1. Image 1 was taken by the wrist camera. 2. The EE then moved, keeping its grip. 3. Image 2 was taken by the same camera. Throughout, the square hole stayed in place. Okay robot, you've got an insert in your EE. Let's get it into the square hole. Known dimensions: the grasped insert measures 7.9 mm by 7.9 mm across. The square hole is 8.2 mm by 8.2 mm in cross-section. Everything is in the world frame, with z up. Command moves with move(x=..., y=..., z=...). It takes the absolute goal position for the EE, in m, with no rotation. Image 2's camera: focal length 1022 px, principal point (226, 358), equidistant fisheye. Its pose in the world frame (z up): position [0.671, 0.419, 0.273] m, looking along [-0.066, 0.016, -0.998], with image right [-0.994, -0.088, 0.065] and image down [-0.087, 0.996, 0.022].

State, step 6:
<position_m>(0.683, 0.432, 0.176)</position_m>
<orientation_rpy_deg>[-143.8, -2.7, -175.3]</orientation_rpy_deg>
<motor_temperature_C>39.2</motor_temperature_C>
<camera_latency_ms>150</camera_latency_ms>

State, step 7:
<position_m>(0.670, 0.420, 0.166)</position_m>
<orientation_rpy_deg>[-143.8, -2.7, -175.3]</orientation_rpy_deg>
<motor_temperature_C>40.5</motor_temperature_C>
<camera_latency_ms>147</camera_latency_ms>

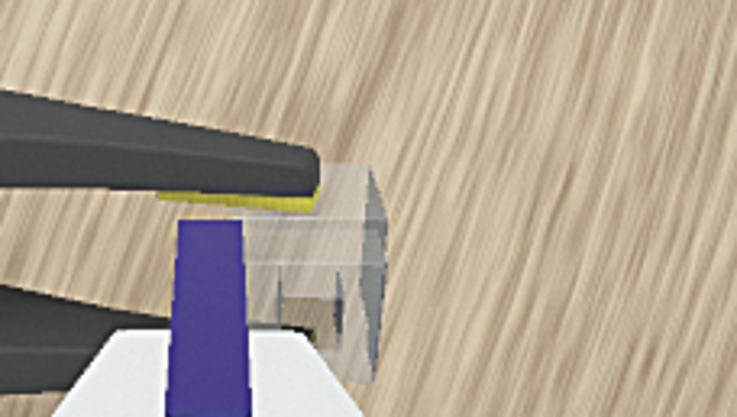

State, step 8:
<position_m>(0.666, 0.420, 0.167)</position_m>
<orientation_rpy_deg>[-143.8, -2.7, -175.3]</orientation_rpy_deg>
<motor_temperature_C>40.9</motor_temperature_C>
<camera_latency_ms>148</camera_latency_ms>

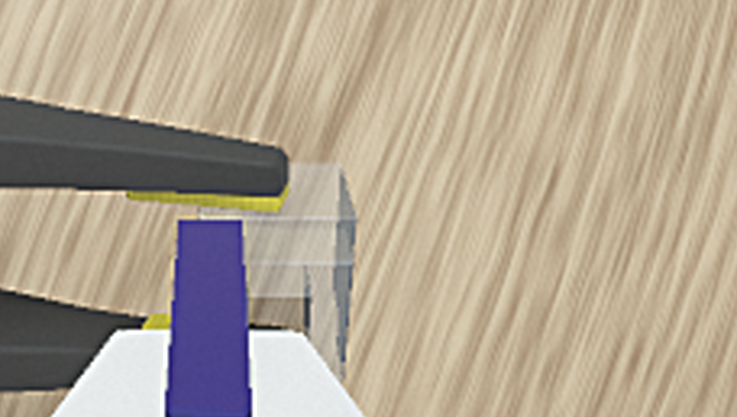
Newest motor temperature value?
40.9 C
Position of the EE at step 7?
(0.670, 0.420, 0.166)
